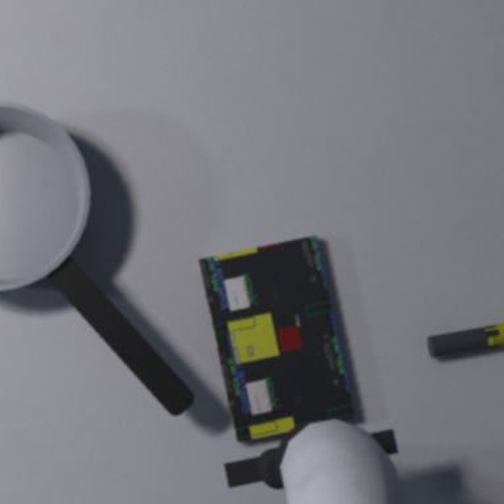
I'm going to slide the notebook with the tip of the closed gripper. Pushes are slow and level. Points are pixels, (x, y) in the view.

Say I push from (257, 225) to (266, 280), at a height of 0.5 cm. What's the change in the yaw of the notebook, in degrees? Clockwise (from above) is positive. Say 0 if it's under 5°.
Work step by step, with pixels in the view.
In the view, it goes mostly down.
The center of mass is at (276, 338).
The push's line passes through the center of mass.
Pushing down, through the center of mass, slides it with almost no turn.
Answer: 0
